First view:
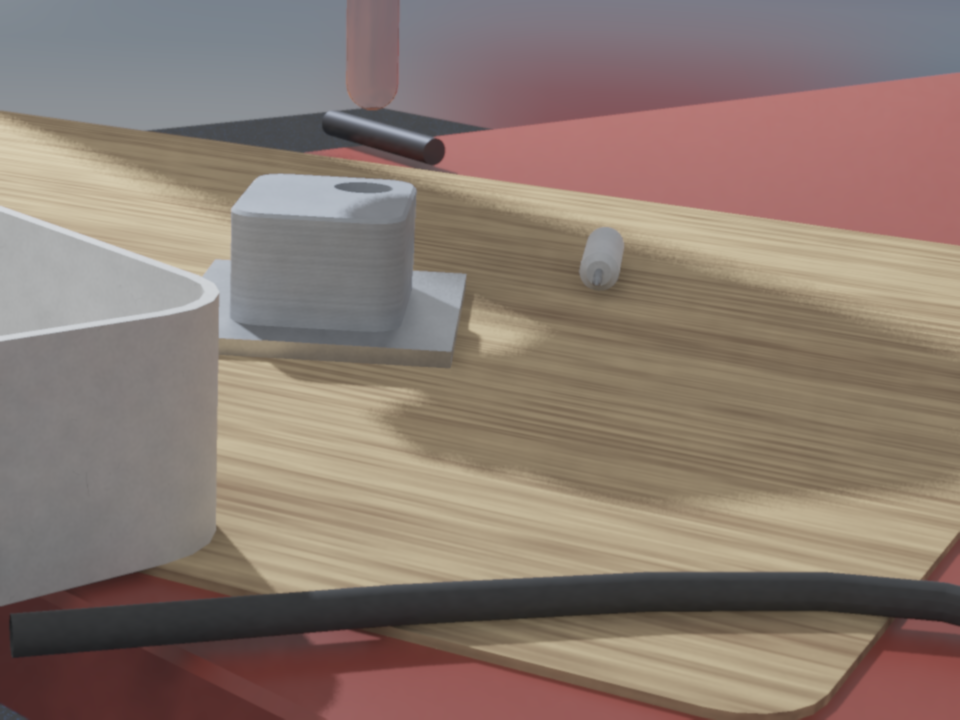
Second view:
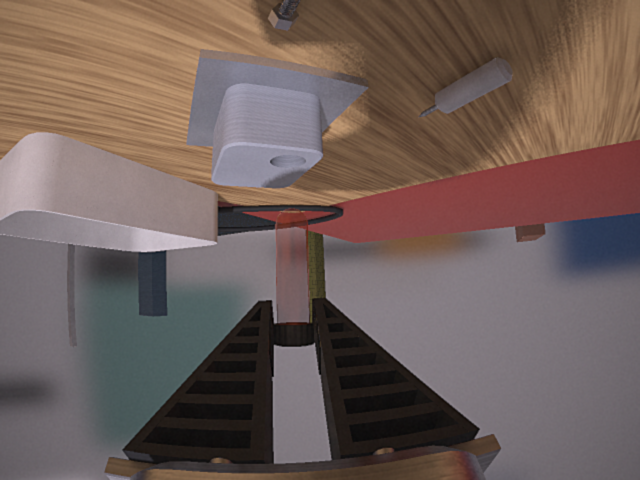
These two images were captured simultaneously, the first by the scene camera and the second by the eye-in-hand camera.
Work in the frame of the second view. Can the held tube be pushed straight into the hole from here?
Not yet. Shift the held tube 1.1 mm left and 1.7 mm towards the camera. Then guide it straight in.
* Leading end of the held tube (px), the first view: (371, 109)
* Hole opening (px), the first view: (363, 187)
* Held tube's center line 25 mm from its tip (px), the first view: (373, 12)
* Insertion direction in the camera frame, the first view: [-0.05, 0.96, 0.27]
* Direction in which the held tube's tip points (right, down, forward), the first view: [-0.03, 0.96, 0.26]
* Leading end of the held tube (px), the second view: (291, 209)
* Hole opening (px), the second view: (287, 161)
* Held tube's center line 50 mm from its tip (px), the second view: (293, 328)
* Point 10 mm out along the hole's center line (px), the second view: (288, 183)
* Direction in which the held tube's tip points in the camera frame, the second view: [-0.03, -0.99, 0.16]
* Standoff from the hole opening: 21.0 mm
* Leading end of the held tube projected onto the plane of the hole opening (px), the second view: (290, 162)
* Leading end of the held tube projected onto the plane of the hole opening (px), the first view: (369, 188)
